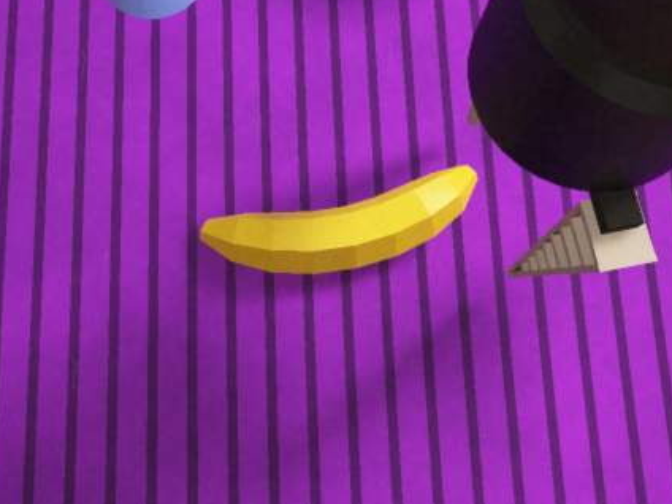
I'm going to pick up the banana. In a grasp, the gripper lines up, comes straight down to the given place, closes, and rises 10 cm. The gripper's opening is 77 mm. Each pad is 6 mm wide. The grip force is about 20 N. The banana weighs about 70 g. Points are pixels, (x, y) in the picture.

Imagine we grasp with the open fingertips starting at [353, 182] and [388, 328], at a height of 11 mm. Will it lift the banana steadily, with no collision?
Yes.
